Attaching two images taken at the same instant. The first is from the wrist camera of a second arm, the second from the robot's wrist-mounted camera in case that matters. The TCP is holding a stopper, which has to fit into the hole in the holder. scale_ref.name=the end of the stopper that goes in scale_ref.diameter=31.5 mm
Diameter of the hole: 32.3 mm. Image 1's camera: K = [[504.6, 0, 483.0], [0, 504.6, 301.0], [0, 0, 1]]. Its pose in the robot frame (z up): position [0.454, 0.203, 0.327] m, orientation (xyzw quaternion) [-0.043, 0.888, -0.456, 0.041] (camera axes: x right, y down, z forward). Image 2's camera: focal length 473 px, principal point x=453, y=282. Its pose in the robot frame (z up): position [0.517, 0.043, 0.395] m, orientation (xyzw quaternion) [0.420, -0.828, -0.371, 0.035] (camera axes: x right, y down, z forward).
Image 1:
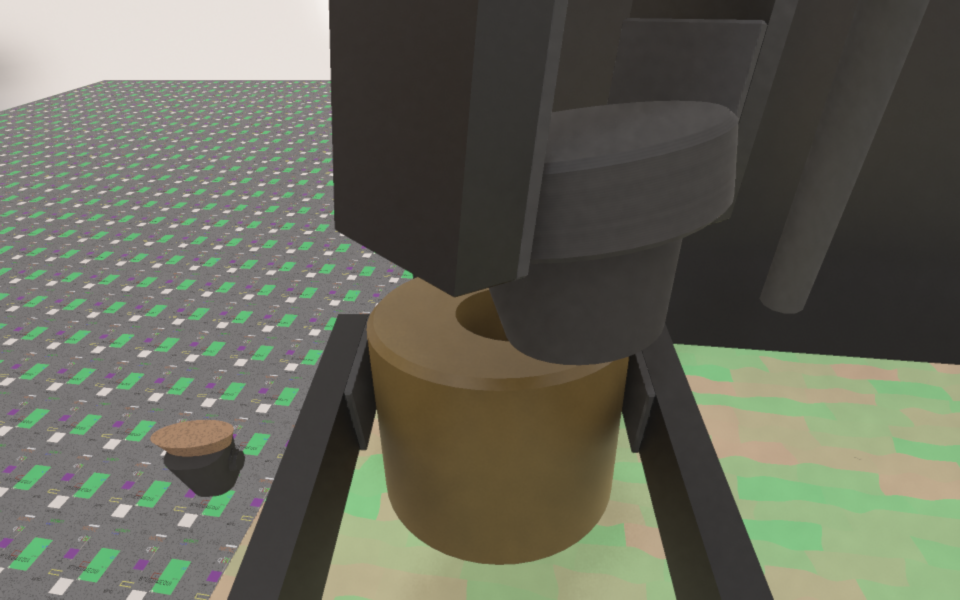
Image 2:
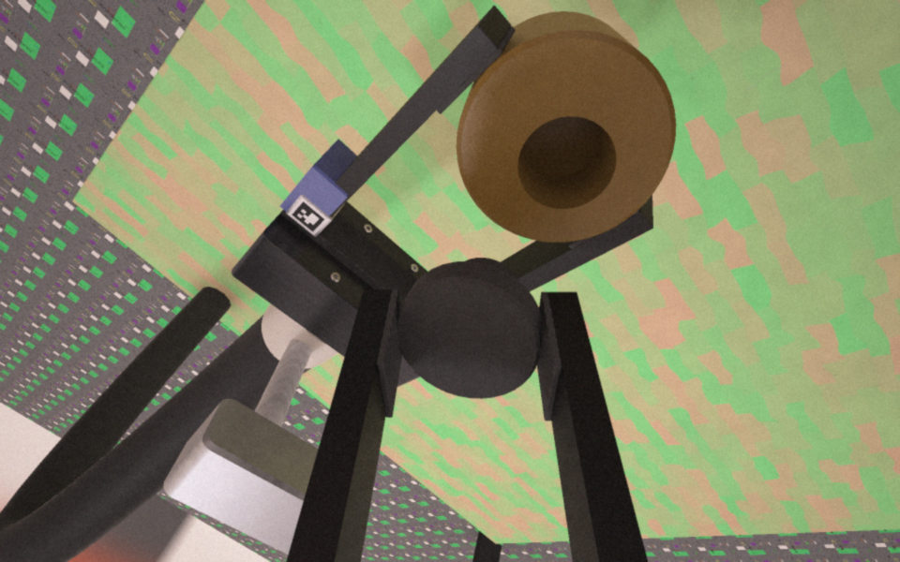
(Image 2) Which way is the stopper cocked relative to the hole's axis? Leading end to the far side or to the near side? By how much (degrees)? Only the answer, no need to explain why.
5.7° to the far side
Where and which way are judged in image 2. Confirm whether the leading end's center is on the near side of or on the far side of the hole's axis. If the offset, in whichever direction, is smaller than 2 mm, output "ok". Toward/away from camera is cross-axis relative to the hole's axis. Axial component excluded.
Far side
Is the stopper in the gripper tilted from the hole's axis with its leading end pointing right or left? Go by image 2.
Right
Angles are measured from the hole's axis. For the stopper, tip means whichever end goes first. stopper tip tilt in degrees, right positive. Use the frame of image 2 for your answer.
6.3
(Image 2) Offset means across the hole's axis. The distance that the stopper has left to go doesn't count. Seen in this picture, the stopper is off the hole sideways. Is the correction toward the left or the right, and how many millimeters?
Toward the right, 28 mm
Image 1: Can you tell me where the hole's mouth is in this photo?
x=515, y=311
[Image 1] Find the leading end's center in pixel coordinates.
x=582, y=320
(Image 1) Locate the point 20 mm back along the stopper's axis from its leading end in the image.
x=572, y=207
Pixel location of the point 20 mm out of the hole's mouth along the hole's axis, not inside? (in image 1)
x=516, y=240
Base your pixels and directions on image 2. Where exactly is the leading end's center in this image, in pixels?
x=484, y=291
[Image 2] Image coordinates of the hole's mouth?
x=566, y=165
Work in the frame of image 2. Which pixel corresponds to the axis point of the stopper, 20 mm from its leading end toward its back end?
x=472, y=322
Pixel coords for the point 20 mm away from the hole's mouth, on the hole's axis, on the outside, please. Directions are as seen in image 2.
x=570, y=189
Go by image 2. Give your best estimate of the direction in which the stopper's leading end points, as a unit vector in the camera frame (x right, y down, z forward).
[0.24, -0.48, 0.84]
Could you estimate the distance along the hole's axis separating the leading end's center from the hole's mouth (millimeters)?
21
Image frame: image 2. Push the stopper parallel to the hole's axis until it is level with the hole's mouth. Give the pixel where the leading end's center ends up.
x=487, y=259
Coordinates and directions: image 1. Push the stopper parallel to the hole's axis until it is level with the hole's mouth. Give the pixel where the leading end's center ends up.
x=574, y=420
